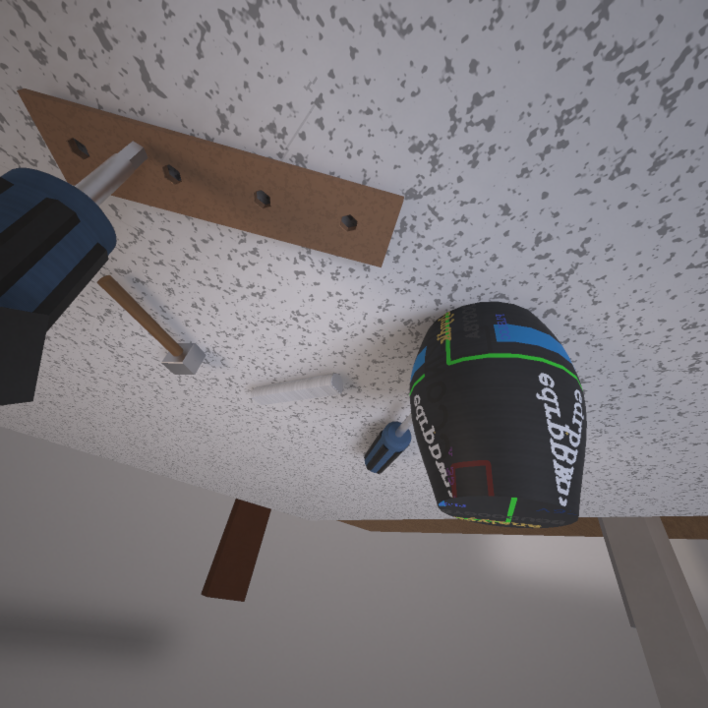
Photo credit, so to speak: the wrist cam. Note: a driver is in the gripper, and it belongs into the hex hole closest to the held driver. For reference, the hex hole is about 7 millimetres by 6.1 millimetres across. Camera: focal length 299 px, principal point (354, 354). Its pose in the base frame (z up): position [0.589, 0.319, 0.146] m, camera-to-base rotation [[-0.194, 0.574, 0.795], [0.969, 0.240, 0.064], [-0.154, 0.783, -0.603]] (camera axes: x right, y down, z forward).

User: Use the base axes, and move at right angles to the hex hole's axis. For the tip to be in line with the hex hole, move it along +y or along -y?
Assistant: +y

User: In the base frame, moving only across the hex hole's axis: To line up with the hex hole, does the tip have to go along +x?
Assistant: yes

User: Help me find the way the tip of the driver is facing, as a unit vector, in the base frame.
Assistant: [-0.03, -0.09, -1.00]

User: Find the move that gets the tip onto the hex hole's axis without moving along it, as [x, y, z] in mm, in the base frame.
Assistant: [6.9, 7.6, 0.0]

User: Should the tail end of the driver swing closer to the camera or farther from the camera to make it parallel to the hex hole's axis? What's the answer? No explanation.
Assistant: farther

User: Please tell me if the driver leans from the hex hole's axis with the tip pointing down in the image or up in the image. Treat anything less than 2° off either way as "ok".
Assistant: up

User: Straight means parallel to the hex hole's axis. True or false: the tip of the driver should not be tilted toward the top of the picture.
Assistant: True

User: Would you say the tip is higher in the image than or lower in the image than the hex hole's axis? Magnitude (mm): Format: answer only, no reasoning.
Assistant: higher, 10.1 mm

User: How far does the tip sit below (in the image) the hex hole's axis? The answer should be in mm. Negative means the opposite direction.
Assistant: -10.1

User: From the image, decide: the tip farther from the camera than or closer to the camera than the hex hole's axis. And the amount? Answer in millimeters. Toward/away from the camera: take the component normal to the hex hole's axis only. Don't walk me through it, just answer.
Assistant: farther, 1.9 mm

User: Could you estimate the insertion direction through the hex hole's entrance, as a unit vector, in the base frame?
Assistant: [0.00, 0.00, -1.00]

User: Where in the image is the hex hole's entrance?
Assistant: (172, 175)

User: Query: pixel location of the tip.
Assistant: (138, 151)

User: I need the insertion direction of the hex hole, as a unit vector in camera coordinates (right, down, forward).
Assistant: [0.15, -0.78, 0.60]

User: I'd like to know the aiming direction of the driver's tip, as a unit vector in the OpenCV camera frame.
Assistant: [0.07, -0.82, 0.57]

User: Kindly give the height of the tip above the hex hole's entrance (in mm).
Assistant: 3.2 mm

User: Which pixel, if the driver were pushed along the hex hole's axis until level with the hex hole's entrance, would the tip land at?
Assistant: (143, 147)
